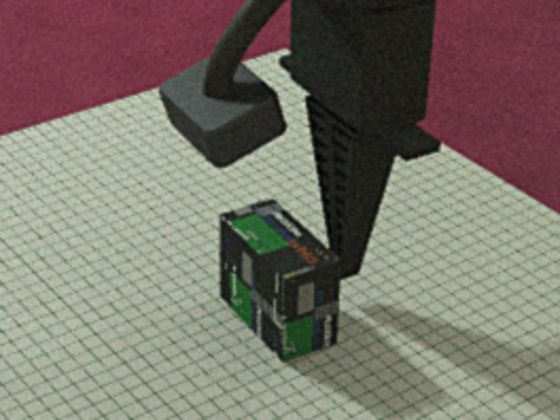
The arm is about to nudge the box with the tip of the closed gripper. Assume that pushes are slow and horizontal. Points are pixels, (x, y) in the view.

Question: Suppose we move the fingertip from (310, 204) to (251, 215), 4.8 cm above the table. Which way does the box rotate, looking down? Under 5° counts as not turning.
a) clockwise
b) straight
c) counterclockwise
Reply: c
